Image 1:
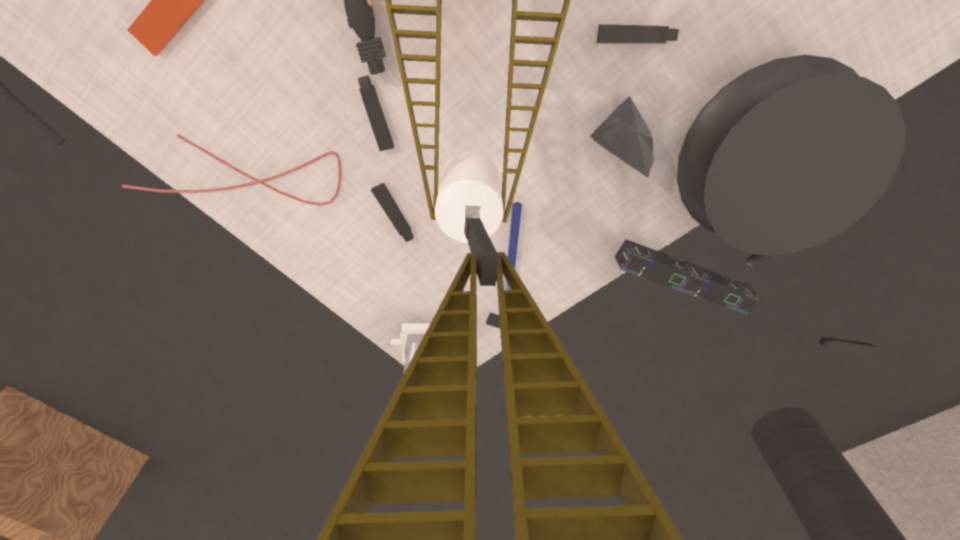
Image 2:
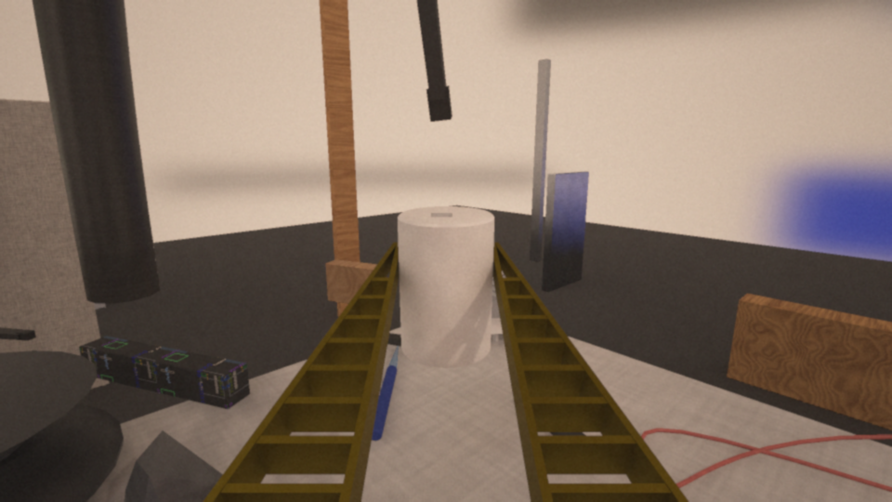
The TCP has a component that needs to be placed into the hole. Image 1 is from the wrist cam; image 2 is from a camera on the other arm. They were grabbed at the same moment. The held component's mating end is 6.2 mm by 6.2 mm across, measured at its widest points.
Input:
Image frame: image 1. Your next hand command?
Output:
Tilt the component's tail end 7° to the left and 7° away from the viewer, pivoting on its tip. Roll it 4° anticlockwise, as seen from its tail end. Move the component 7.3 mm away from the viewer. Then push it straight in.
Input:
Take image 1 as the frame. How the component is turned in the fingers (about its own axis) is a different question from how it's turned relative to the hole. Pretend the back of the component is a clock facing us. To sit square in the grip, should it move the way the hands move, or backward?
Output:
It should move backward, 8°.
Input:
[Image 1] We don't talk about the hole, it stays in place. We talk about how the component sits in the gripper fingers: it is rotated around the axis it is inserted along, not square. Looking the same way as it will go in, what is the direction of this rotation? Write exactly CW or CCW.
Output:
CW
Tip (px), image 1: (472, 224)
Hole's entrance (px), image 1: (472, 212)
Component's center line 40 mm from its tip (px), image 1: (486, 261)
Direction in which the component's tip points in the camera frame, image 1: [-0.13, -0.39, 0.91]
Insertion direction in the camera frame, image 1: [-0.01, -0.50, 0.87]
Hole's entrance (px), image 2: (441, 214)
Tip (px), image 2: (441, 119)
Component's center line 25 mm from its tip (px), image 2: (430, 26)
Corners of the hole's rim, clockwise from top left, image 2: (430, 212), (451, 212), (452, 216), (430, 216)
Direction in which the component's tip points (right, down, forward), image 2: [0.12, 0.92, 0.38]
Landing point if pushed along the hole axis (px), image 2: (441, 219)
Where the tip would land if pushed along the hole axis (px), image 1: (472, 197)
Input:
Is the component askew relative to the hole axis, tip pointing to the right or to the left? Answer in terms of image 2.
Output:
Right
